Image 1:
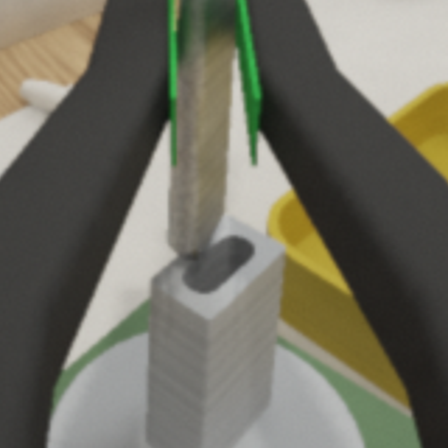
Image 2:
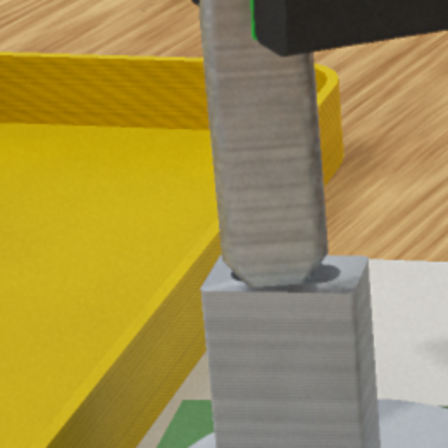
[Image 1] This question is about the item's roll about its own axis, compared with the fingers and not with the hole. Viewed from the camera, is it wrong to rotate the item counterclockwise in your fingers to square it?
No
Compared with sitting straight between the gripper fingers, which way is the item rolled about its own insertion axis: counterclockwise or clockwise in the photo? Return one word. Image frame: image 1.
clockwise
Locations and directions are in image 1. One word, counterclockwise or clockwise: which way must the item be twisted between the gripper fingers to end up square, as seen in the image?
counterclockwise
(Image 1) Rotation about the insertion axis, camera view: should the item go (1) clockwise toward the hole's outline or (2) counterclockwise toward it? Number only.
1
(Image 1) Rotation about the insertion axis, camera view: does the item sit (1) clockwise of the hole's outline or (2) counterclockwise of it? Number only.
2
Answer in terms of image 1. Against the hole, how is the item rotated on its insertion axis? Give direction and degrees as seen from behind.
Anticlockwise 11°
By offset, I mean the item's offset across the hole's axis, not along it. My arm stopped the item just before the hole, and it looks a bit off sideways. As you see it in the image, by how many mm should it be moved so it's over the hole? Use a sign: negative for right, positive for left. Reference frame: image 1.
-4.4 mm
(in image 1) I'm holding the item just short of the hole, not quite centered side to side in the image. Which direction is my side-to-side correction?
Rightward.
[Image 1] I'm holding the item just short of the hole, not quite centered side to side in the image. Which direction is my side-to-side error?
Leftward.
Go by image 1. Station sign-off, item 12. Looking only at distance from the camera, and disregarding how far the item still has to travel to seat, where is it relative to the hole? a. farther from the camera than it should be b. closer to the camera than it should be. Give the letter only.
a
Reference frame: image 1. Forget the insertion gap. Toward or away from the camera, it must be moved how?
Toward the camera
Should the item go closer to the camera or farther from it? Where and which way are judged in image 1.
Closer
